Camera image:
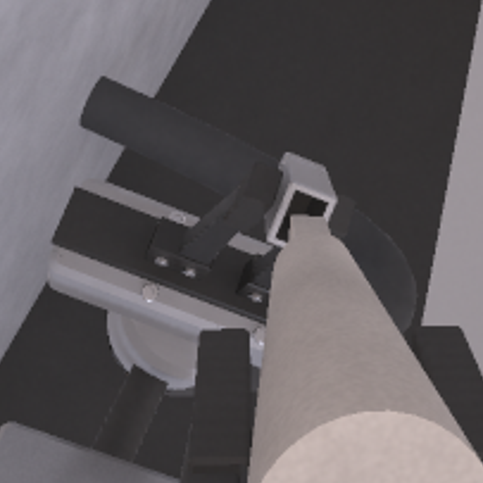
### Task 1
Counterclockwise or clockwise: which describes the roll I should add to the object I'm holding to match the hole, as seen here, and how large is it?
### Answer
Clockwise, 18°.
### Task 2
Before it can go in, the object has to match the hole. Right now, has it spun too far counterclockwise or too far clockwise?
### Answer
counterclockwise
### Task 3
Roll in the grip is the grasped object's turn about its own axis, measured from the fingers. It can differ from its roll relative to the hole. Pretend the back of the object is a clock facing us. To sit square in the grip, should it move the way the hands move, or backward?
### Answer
It should move backward, 5°.
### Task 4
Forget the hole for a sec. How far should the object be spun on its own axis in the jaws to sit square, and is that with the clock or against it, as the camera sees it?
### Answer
5 degrees against the clock
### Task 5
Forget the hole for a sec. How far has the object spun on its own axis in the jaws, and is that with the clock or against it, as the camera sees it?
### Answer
5 degrees with the clock
